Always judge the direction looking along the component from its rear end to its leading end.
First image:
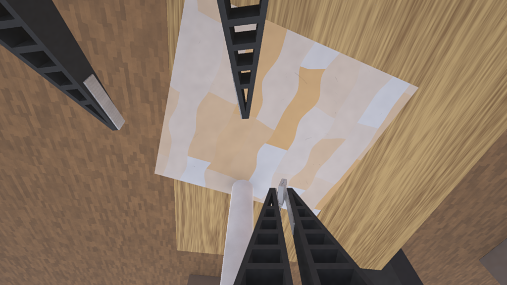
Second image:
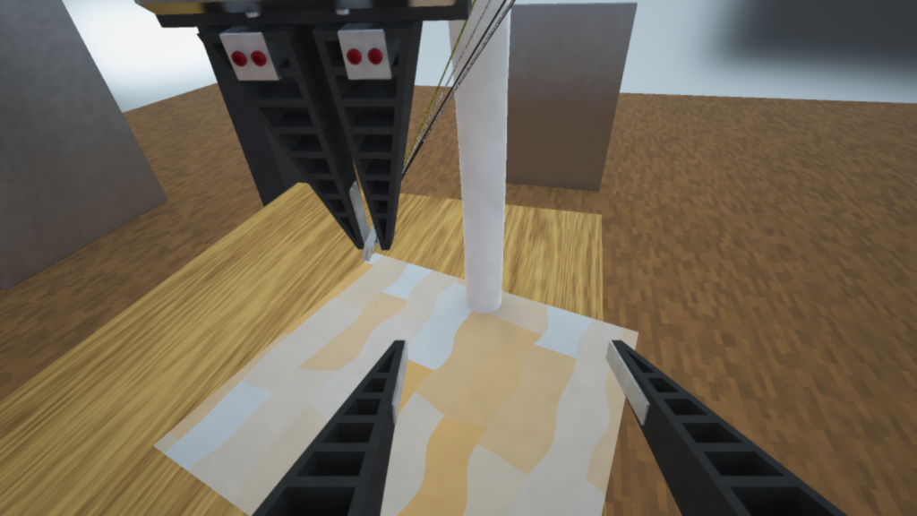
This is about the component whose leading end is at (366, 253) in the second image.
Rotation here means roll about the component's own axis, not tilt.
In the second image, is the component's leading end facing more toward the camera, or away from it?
Toward
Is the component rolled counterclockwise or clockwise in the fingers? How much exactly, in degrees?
Counterclockwise, 20 degrees
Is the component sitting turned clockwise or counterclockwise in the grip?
Counterclockwise
